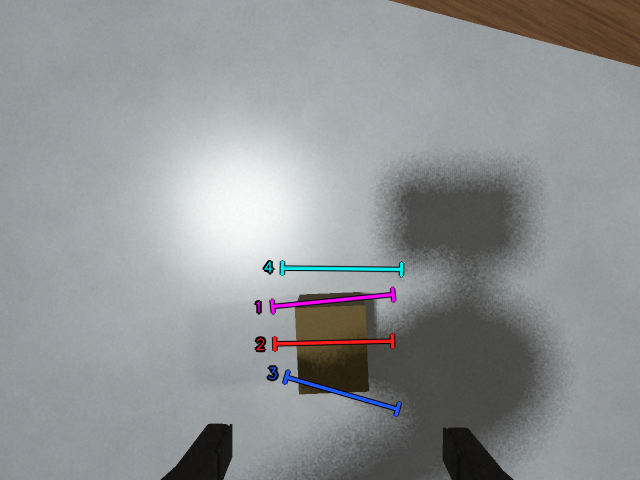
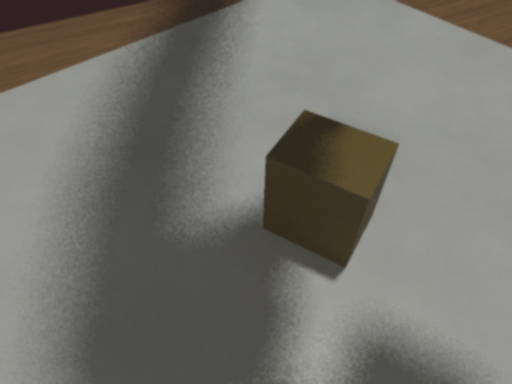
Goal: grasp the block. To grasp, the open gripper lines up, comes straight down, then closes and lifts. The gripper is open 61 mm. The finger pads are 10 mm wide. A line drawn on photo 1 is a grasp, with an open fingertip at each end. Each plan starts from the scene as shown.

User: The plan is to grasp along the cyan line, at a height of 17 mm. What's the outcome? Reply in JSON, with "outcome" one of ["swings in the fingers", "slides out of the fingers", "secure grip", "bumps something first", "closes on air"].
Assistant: {"outcome": "closes on air"}

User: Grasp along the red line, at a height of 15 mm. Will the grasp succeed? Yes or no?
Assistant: Yes

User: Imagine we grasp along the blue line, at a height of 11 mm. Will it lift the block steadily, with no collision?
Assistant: No.
